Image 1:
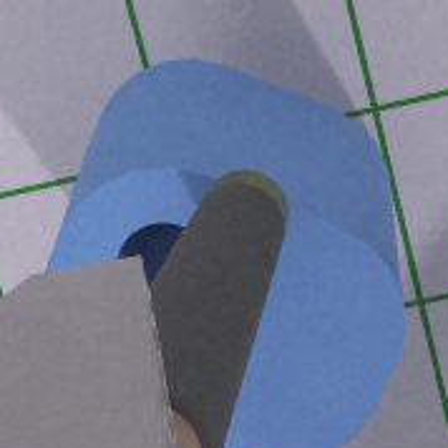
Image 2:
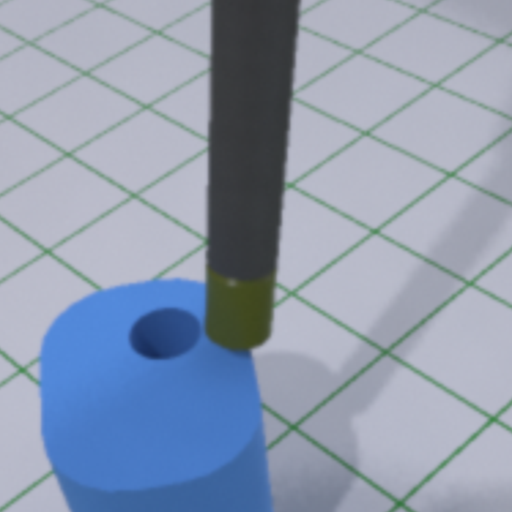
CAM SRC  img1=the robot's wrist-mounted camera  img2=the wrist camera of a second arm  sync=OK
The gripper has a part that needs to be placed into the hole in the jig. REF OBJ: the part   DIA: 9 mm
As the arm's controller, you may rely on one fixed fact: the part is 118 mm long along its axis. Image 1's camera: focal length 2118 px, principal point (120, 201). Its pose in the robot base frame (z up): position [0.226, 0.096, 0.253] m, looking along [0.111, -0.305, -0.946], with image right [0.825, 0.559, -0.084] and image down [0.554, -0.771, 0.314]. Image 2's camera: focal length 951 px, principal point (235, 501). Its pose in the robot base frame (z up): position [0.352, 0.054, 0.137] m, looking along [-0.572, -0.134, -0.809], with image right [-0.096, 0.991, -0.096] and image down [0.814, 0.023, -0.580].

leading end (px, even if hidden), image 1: (245, 212)
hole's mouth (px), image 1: (164, 268)
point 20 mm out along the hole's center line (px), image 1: (151, 340)
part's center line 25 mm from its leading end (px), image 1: (228, 252)
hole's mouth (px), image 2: (165, 333)
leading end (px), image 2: (237, 335)
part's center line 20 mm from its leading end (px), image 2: (245, 200)
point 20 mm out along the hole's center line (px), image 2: (139, 215)
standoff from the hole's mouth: 2 mm
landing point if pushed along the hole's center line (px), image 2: (239, 348)
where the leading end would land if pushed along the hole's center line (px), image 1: (246, 204)

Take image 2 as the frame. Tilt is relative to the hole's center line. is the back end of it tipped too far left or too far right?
right

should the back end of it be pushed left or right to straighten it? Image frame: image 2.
left

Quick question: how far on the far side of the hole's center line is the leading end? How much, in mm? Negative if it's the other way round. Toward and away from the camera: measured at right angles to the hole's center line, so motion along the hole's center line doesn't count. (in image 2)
-5

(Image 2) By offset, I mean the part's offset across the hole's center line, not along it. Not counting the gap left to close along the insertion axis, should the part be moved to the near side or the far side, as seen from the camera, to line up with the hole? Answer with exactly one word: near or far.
far

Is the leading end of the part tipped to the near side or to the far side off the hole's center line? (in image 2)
near side

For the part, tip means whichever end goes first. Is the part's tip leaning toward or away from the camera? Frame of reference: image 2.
It's leaning toward the camera.

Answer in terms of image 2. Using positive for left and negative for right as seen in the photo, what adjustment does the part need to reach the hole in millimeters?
+10 mm

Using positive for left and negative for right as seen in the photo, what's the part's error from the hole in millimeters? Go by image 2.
-10 mm
